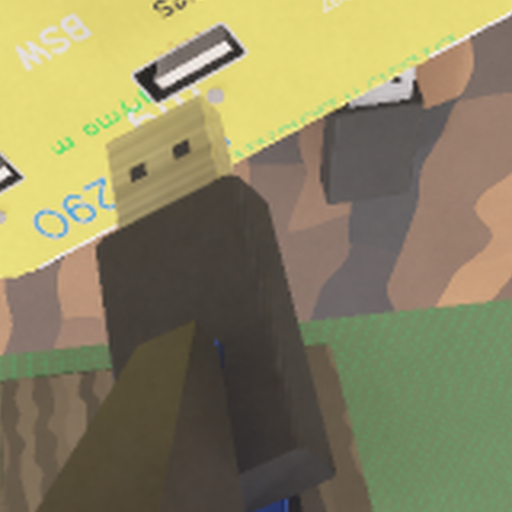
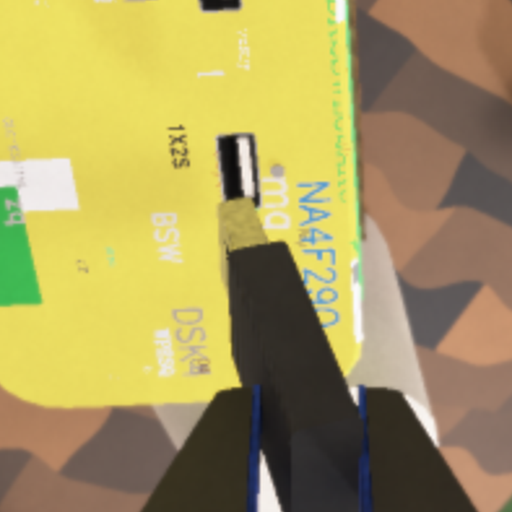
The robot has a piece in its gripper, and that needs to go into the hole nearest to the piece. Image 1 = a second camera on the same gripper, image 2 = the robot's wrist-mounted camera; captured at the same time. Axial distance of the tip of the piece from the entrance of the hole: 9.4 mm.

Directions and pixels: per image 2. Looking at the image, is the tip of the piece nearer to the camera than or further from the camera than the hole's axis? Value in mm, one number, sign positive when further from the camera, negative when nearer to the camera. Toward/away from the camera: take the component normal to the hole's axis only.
3
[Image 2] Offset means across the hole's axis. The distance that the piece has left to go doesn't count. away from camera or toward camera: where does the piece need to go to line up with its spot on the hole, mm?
toward camera, 3 mm
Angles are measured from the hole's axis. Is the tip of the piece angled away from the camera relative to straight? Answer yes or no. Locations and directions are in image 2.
yes
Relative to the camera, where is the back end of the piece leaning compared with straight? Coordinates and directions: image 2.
Toward the camera
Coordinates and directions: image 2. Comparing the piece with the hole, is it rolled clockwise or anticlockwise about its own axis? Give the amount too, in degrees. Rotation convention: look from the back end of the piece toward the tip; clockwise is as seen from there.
Clockwise, 3°
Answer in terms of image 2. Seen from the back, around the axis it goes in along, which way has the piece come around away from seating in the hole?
Clockwise
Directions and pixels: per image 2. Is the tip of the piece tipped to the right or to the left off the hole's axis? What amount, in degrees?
Left, 16°
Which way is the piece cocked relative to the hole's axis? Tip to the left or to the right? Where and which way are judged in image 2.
Left
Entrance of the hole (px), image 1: (188, 64)
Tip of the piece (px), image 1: (162, 127)
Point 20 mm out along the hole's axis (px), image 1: (185, 184)
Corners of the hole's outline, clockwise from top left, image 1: (131, 75), (222, 23), (246, 52), (156, 103)
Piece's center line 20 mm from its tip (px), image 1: (194, 291)
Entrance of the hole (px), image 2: (239, 172)
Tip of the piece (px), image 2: (235, 236)
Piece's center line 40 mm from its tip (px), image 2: (326, 483)
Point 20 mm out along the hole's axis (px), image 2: (230, 276)
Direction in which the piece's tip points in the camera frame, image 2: [-0.28, -0.41, 0.87]
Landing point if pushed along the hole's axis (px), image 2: (239, 189)
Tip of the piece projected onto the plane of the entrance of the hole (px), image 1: (165, 74)
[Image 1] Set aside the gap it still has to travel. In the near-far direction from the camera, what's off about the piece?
It's too far from the camera.
